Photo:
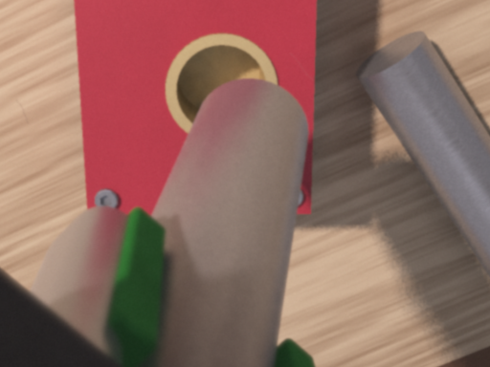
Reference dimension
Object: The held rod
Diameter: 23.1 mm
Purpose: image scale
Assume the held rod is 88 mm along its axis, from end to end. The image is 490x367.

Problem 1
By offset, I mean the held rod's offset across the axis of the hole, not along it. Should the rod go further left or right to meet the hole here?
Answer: left
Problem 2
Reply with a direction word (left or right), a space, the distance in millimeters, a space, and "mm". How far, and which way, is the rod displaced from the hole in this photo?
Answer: right 4.5 mm
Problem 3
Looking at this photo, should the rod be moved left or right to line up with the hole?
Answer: It should be moved left.
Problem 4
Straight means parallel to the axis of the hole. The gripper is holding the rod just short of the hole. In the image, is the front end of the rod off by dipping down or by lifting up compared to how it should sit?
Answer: up
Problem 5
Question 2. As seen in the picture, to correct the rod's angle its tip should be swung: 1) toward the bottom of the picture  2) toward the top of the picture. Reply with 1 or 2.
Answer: 1
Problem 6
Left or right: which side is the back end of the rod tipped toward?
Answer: Left
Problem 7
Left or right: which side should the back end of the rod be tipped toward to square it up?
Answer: Right
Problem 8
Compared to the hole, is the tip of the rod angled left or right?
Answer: Right.
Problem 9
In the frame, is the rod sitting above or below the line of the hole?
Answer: Above
